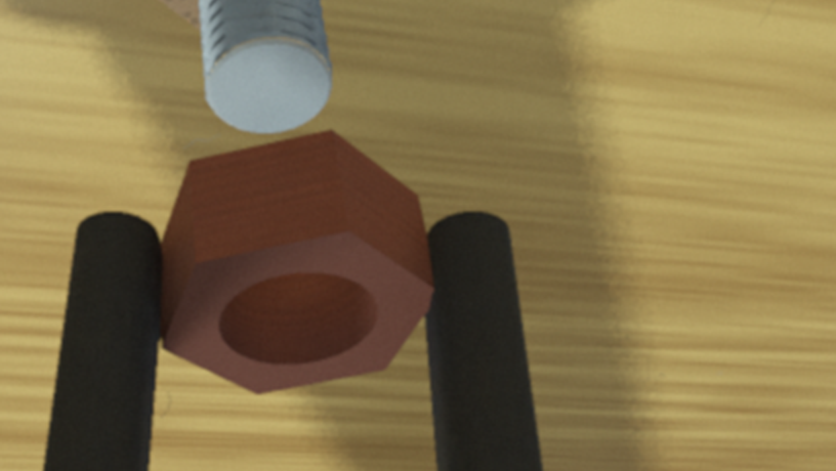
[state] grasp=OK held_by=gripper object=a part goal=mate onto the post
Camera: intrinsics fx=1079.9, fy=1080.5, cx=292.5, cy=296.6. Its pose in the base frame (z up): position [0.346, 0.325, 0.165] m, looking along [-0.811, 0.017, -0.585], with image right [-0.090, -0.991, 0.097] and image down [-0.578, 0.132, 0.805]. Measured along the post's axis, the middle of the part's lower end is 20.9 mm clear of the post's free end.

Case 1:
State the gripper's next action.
It's lined up and straight, so push it straight on.
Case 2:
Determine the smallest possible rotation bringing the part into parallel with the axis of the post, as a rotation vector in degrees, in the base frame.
[0, 0, 0]
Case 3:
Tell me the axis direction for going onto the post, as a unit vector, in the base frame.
[0.00, 0.00, -1.00]
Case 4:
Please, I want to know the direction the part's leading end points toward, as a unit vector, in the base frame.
[0.00, 0.00, -1.00]
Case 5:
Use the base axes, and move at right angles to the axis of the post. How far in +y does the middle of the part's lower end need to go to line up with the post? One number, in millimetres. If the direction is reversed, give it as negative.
0.0
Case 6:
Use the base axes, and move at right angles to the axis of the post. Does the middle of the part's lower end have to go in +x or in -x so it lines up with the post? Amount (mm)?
-x, 0.1 mm
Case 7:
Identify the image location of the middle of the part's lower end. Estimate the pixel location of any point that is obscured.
(286, 220)
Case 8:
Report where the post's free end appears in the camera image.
(270, 90)
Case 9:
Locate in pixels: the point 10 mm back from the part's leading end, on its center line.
(295, 293)
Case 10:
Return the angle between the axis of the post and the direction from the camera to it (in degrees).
43 degrees
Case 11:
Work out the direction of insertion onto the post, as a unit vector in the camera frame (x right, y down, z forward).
[-0.10, -0.81, 0.58]
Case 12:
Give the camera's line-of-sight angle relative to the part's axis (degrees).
50 degrees
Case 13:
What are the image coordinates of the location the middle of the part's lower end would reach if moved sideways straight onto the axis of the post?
(286, 221)
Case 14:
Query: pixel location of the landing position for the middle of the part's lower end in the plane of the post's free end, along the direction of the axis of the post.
(270, 89)
